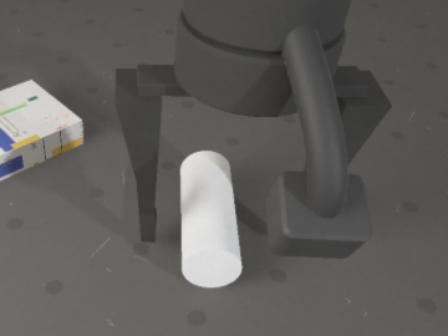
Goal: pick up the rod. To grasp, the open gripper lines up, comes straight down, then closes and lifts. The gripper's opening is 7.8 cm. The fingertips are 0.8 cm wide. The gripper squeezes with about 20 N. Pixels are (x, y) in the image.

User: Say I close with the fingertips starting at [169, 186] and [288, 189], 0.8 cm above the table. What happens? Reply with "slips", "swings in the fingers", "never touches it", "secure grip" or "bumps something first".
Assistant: secure grip
